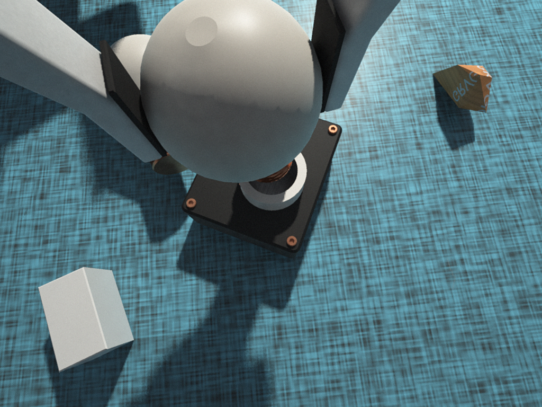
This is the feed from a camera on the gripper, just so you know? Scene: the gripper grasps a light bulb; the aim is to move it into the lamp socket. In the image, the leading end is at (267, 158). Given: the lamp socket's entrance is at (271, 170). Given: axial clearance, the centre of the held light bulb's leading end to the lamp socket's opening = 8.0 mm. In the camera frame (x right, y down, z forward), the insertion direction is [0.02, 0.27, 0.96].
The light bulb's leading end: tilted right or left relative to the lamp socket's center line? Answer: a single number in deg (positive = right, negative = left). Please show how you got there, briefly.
Leading end at (267, 158)
50 mm back along its center line: (241, 108)
If it were straight, that would be at (263, 97)
The difference has a component of 22.6 px left
At about 2.98 px/mm, that's 22.6 / 2.98 = 7.6 mm
Its rear end leans asin(7.6 / 50) = 9° that way, so its leading end points right
Final answer: 9
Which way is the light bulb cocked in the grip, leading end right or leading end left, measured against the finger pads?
Right
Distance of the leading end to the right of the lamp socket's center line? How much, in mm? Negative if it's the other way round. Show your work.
Leading end at (267, 158), lamp socket at (271, 170)
Gap along the axis ≈ 8.0 mm
Pushed straight in, it lands at (267, 164)
Its miss has a component of 3.5 px left
Scale that way ≈ 1.94 px/mm
Offset = 3.5 / 1.94 = 1.8 mm
Final answer: -1.8
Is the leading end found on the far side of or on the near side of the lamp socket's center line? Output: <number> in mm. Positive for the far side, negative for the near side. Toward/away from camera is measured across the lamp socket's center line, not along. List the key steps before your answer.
Leading end at (267, 158), lamp socket at (271, 170)
Gap along the axis ≈ 8.0 mm
Pushed straight in, it lands at (267, 164)
Its miss has a component of 5.2 px to the far side
Scale that way ≈ 1.81 px/mm
Offset = 5.2 / 1.81 = 2.9 mm
Final answer: 2.9
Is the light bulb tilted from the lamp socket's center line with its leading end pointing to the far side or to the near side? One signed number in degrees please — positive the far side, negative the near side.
4
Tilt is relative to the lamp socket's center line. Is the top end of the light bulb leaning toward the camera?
Yes
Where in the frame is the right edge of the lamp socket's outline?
(297, 168)
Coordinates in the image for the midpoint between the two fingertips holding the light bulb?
(239, 115)
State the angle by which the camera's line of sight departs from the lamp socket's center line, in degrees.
22°
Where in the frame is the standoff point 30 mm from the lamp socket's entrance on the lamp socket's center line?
(270, 143)
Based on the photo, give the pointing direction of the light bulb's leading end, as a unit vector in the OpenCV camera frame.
[0.17, 0.20, 0.97]
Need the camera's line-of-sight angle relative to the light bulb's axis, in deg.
22°
